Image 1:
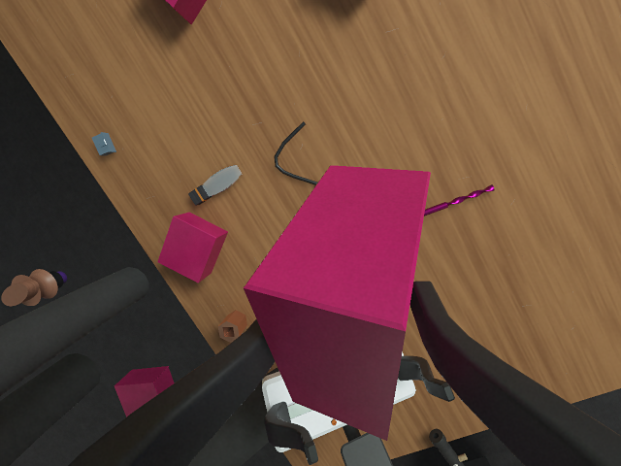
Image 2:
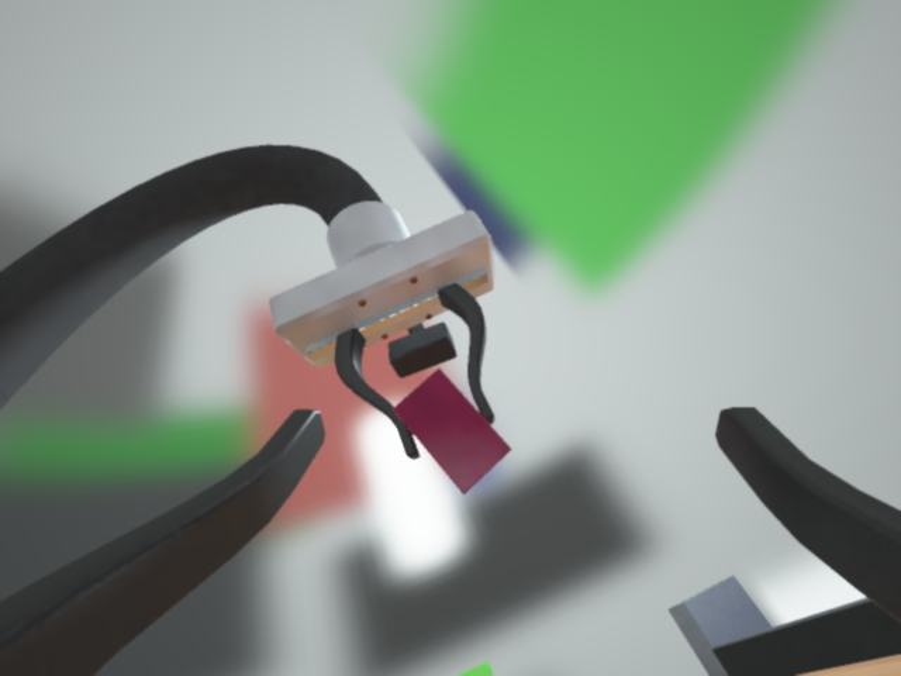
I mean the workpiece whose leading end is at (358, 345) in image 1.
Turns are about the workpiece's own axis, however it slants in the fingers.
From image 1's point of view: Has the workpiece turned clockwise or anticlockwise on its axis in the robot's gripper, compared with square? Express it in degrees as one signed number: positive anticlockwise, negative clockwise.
-17
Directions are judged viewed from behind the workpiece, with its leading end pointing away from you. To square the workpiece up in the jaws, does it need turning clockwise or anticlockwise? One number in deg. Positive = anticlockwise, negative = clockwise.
17
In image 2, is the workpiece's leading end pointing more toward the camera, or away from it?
toward
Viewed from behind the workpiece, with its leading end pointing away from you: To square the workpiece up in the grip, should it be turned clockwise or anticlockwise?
anticlockwise
